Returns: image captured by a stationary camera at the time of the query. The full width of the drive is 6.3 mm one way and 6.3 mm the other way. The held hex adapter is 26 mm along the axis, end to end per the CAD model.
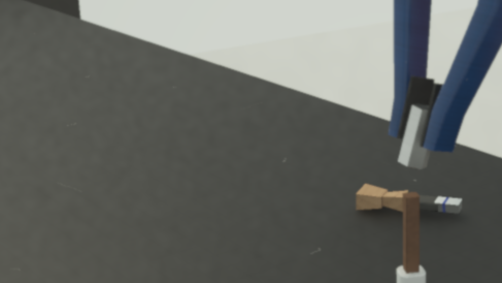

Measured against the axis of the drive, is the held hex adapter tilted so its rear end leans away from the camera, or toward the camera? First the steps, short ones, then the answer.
If it were straight, the held hex adapter would be seen about 71° from end-on
It's seen about 76° from end-on
Its rear end leans 76 - 71 = 5° away from the camera, so its lower end points toward the camera
So: away

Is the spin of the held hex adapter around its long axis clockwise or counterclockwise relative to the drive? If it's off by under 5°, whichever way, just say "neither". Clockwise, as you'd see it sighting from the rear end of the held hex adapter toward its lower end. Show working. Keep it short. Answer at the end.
Across its lower end, its midline runs from (402, 164) to (421, 165)
Matched to the drive, that would run from (399, 162) to (424, 166)
So it's rolled about 25° counterclockwise
So: counterclockwise

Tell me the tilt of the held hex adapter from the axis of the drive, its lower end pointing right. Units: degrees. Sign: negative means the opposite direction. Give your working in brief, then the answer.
Lower end at (412, 164)
20 mm back along its center line: (423, 121)
If it were straight, that would be at (412, 121)
The difference has a component of 11.2 px right
At about 2.3 px/mm, that's 11.2 / 2.3 = 4.9 mm
Its rear end leans asin(4.9 / 20) = 14° that way, so its lower end points left
So: -14
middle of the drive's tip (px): (411, 194)
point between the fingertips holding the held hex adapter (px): (420, 143)
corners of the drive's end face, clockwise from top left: (402, 193), (416, 191), (420, 196), (406, 197)
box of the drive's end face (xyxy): [402, 191, 420, 197]
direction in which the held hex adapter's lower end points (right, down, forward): [-0.24, 0.94, 0.23]
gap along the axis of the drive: 13.7 mm
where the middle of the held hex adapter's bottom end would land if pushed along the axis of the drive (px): (411, 193)
